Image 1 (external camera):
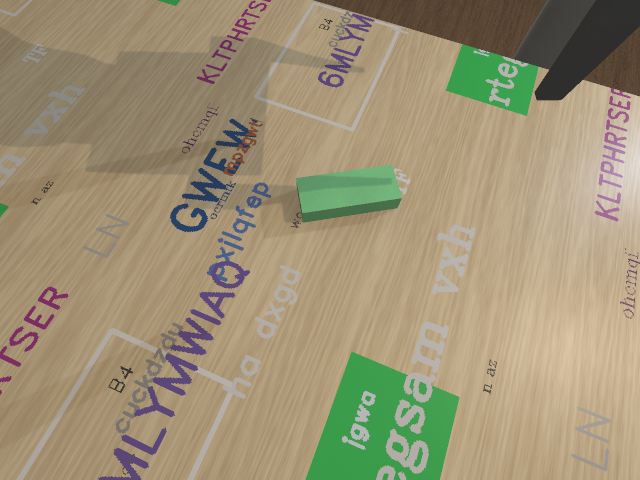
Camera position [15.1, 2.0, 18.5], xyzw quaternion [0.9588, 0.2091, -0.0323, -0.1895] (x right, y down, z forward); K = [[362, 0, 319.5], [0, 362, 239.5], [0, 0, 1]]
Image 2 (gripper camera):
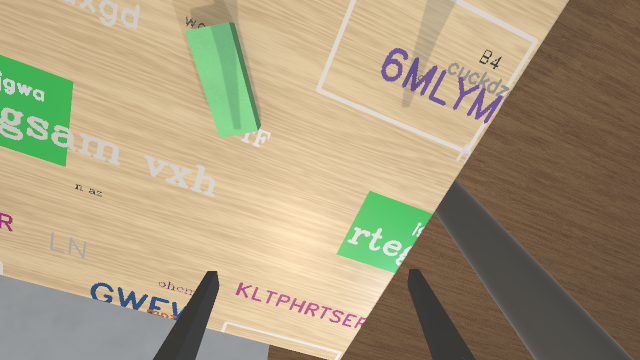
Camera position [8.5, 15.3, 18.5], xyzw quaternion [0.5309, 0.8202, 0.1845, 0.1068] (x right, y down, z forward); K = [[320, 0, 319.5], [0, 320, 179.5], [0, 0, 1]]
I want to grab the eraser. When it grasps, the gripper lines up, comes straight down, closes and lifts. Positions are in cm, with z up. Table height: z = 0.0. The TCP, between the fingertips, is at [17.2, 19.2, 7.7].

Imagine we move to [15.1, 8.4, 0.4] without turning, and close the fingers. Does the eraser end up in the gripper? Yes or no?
No

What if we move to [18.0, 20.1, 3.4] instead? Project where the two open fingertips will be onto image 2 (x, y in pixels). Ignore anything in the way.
[250, 241] and [394, 239]

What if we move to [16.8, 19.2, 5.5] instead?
[232, 242] and [400, 240]

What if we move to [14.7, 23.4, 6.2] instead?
[331, 245] and [505, 243]

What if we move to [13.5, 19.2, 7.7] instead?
[246, 209] and [457, 207]
